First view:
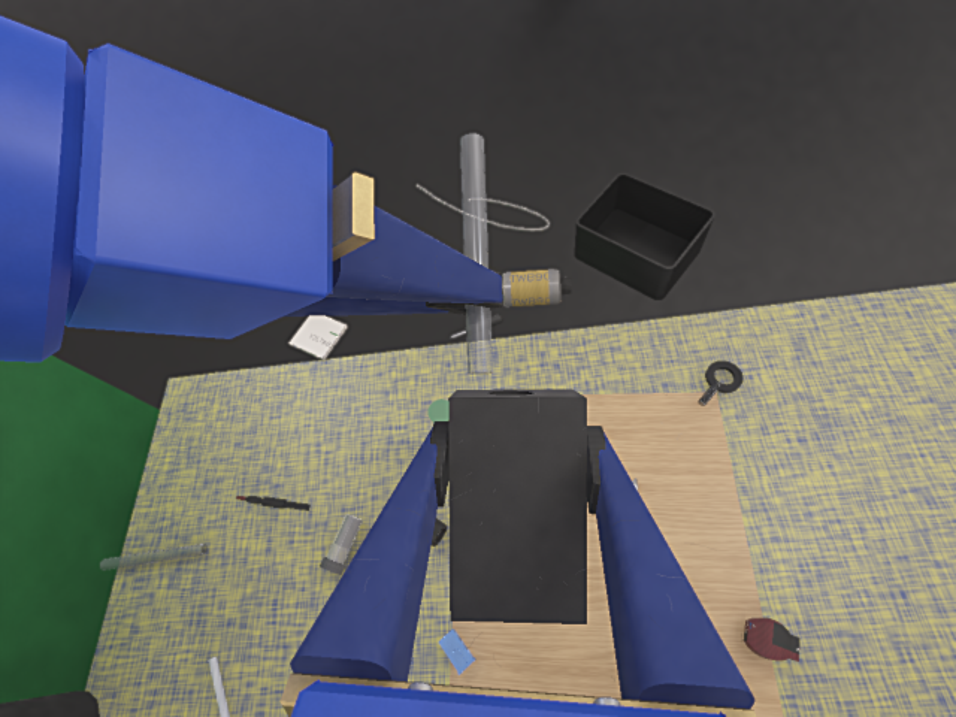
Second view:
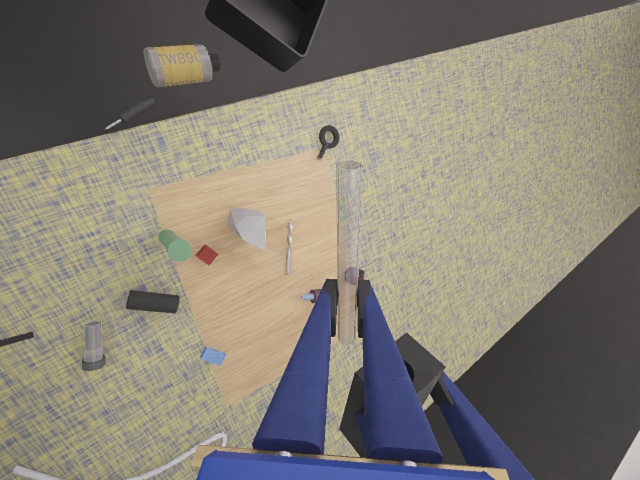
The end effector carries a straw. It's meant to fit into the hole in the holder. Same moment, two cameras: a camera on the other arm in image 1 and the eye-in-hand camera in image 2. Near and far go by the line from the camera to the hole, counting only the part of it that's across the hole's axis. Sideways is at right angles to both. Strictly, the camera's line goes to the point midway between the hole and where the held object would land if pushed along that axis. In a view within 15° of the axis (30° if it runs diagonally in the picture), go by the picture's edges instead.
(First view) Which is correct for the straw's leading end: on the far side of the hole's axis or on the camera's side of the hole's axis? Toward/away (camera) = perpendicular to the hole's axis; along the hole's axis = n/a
far side

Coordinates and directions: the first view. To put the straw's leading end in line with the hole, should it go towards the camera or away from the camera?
towards

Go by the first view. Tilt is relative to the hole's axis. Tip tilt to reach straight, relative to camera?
8° away from the camera.

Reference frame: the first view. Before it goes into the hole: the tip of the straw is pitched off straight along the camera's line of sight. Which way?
Toward the lens

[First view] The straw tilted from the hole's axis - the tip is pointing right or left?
right

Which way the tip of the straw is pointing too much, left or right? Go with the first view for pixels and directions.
It points too much to the right.
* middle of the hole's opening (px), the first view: (510, 392)
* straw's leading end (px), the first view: (480, 373)
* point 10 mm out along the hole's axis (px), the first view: (510, 364)
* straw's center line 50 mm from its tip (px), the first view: (476, 258)
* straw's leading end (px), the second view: (346, 337)
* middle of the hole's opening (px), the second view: (399, 371)
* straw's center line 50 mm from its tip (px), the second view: (347, 270)
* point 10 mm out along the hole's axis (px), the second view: (403, 361)
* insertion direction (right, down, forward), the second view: [-0.07, 0.78, 0.62]
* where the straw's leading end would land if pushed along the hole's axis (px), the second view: (345, 343)
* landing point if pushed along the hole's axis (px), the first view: (480, 385)
